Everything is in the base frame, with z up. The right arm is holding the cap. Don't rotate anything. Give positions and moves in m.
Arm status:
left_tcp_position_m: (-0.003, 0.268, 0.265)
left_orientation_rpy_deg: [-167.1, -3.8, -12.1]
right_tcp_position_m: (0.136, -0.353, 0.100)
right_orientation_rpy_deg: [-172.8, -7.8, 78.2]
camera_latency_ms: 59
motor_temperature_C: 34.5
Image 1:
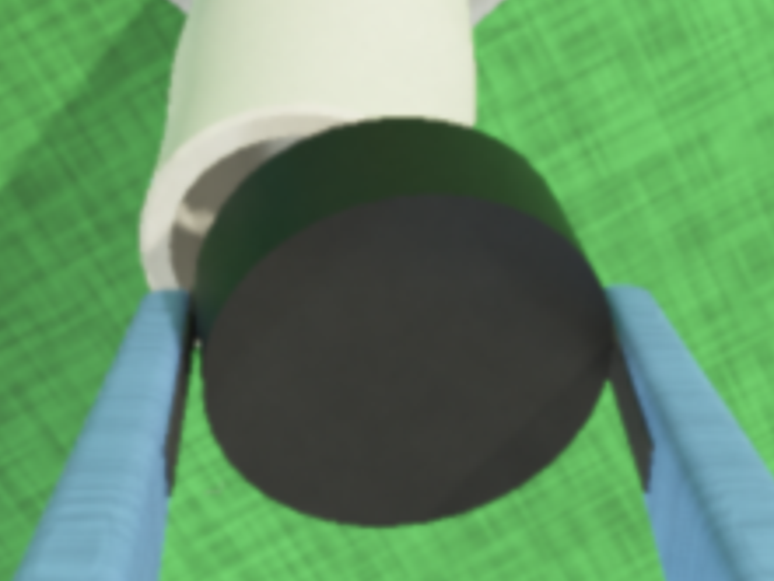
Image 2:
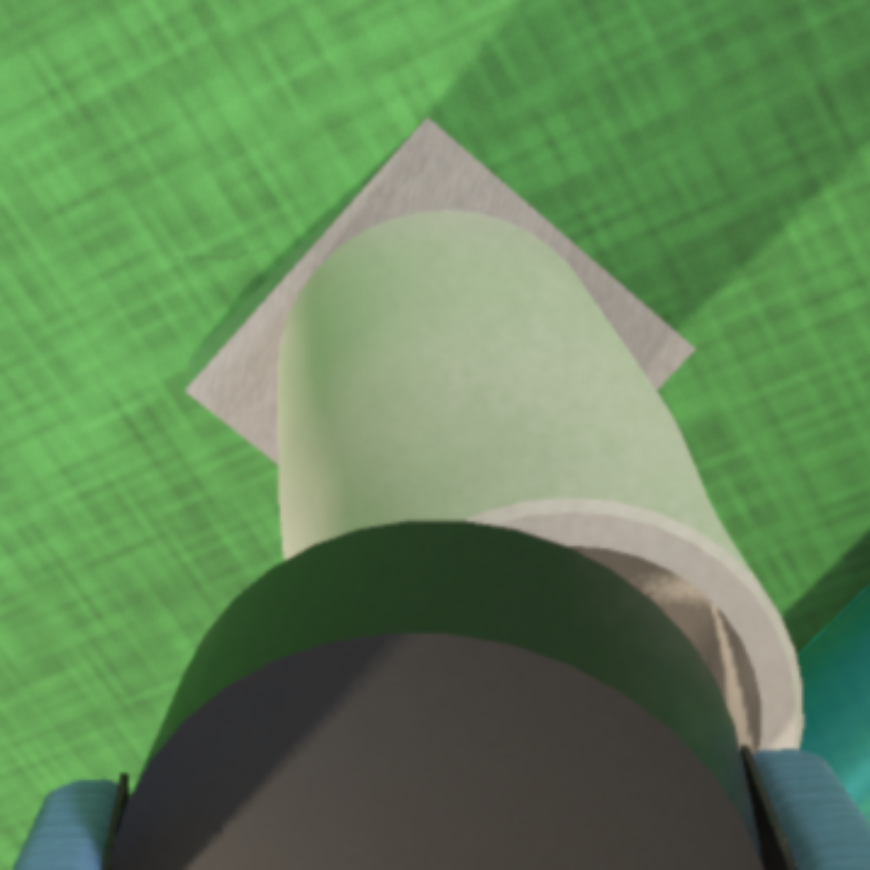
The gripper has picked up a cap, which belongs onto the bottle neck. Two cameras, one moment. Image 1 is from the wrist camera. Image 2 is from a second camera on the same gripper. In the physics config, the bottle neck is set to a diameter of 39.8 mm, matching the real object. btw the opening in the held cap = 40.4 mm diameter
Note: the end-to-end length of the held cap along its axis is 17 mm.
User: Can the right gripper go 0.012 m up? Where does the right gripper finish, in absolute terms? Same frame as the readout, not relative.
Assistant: (0.136, -0.353, 0.112)
